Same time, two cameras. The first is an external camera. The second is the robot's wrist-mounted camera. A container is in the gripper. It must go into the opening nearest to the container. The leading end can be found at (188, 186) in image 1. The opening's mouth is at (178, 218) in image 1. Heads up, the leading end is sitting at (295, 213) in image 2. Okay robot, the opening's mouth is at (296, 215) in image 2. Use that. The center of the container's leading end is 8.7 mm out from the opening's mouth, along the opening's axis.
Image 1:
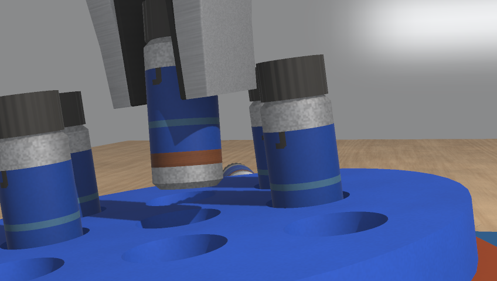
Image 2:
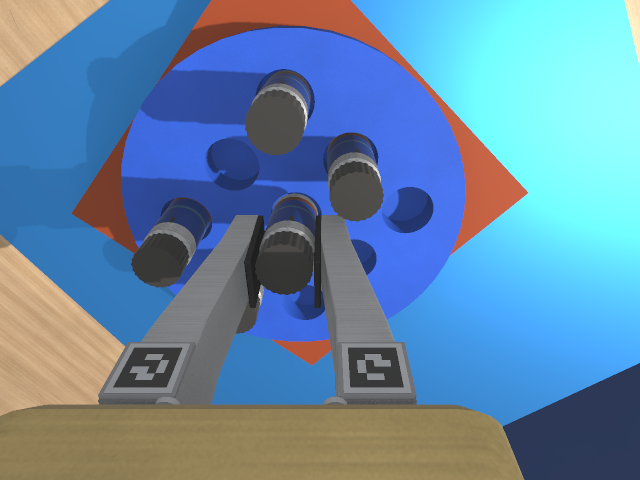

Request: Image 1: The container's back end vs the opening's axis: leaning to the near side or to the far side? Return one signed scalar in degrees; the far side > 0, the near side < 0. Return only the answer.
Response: 4
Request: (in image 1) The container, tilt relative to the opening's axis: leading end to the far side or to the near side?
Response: near side
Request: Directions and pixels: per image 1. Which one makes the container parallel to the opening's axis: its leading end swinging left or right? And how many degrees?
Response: right, 4 degrees
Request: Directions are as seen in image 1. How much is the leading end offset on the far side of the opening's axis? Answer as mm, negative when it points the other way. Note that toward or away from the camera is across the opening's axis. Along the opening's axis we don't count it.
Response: 3
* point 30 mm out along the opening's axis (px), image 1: (164, 121)
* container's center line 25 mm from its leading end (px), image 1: (183, 107)
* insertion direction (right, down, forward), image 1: [0.13, 0.99, 0.08]
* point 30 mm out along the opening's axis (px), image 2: (292, 245)
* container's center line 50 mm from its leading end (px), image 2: (286, 260)
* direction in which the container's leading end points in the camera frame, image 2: [0.01, -0.42, 0.91]
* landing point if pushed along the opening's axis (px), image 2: (296, 206)
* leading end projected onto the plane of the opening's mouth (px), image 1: (192, 214)
